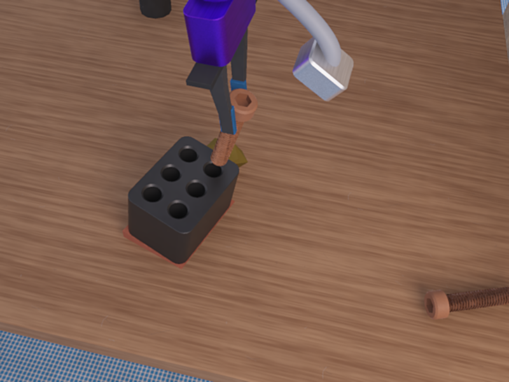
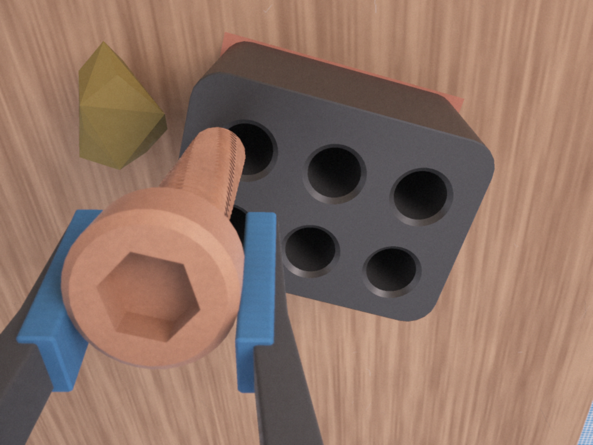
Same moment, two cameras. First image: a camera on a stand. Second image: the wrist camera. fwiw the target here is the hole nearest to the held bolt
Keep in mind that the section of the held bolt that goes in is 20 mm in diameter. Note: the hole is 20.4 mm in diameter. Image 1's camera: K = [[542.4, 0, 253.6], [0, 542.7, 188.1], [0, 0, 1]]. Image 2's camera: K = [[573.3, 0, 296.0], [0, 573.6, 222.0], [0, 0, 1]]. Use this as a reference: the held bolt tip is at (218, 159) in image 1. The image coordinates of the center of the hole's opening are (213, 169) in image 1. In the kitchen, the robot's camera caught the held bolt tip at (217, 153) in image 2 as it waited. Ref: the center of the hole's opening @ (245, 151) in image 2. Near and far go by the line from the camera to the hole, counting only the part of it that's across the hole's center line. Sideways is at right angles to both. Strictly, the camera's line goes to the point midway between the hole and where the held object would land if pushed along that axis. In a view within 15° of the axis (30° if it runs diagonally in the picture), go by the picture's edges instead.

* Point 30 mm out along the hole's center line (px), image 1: (216, 153)
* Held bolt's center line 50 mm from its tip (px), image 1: (228, 135)
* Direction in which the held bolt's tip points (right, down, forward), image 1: [-0.27, 0.47, 0.84]
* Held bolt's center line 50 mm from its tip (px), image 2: (198, 194)
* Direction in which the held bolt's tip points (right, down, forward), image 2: [-0.02, -0.33, 0.94]
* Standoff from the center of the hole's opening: 10.6 mm
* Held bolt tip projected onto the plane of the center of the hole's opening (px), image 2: (222, 144)
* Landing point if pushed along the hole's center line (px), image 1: (217, 164)
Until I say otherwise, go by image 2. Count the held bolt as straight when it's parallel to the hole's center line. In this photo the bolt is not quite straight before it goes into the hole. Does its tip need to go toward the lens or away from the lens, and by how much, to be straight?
Toward the lens, 7°
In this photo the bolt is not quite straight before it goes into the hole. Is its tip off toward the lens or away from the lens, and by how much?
Away from the lens, 7°
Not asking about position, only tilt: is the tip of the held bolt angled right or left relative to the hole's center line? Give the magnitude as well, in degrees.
Left, 1 deg
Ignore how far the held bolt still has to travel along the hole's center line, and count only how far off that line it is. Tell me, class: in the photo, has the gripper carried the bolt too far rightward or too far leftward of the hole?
It has carried it too far leftward.
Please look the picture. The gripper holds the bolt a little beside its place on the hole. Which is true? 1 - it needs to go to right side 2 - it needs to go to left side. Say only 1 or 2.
1
